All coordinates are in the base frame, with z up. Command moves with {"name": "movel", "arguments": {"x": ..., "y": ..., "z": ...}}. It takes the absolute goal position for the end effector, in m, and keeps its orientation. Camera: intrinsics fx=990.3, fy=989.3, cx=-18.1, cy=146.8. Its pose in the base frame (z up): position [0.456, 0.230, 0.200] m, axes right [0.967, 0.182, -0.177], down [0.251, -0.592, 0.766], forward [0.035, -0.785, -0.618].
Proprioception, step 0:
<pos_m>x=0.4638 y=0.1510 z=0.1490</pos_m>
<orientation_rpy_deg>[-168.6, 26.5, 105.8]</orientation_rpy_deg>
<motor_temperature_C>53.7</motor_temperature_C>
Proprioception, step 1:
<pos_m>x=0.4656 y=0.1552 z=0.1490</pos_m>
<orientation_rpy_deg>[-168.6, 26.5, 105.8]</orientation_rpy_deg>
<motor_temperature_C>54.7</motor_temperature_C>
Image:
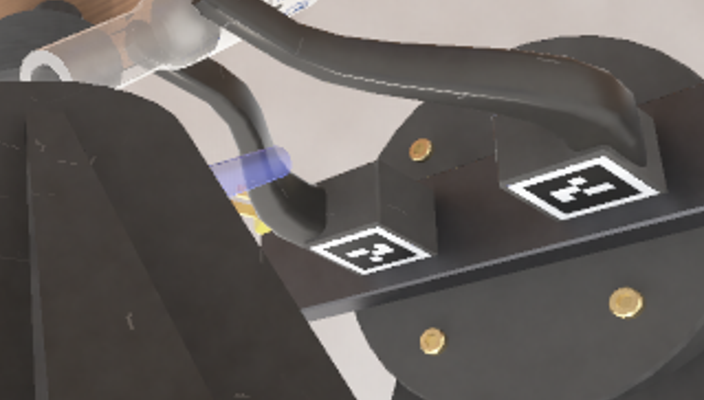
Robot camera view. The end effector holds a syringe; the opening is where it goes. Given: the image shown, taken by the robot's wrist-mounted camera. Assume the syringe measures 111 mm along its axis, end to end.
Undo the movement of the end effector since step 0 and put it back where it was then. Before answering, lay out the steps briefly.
Now at x=0.4656 y=0.1552 z=0.1490
Move by x=-0.0018 y=-0.0042 z=0.0000
x: 0.4656 - 0.0018 = 0.4638
y: 0.1552 - 0.0042 = 0.1510
z: 0.1490 + 0.0000 = 0.1490
So: {"name": "movel", "arguments": {"x": 0.4638, "y": 0.1510, "z": 0.1490}}
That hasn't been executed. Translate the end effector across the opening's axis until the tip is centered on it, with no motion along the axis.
{"name": "movel", "arguments": {"x": 0.4412, "y": 0.1399, "z": 0.1330}}
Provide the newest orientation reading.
[-168.6, 26.5, 105.8]
